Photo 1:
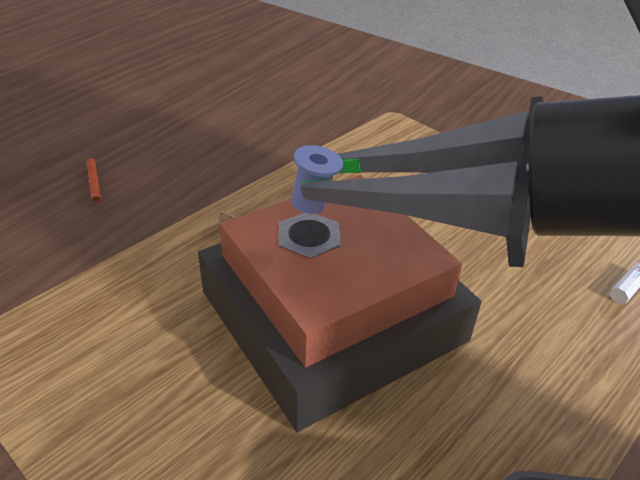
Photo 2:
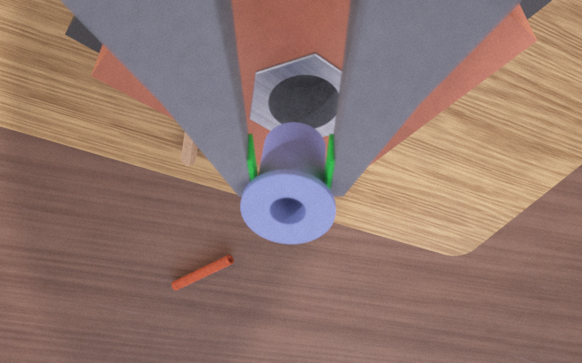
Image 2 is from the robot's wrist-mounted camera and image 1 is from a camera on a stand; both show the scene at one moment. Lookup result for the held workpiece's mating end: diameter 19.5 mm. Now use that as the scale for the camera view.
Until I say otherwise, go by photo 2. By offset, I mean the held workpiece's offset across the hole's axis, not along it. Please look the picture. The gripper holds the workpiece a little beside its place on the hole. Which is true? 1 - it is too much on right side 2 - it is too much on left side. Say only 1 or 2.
2
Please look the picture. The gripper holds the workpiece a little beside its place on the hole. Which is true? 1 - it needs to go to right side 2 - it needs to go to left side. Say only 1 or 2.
1
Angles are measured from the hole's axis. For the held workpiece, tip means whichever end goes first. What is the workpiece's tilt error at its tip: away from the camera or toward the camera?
The tip is off by 9° away from the camera.
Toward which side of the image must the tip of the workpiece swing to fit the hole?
Left
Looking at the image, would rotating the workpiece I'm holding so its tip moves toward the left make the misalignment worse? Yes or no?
No
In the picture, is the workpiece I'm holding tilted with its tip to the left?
No
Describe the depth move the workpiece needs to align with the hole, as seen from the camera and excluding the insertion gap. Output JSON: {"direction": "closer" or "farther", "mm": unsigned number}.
{"direction": "closer", "mm": 2.2}
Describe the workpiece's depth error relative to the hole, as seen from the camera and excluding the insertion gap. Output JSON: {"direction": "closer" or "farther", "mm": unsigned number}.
{"direction": "farther", "mm": 2.2}
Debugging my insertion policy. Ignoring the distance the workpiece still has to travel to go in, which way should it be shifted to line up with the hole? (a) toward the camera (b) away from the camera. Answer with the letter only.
a
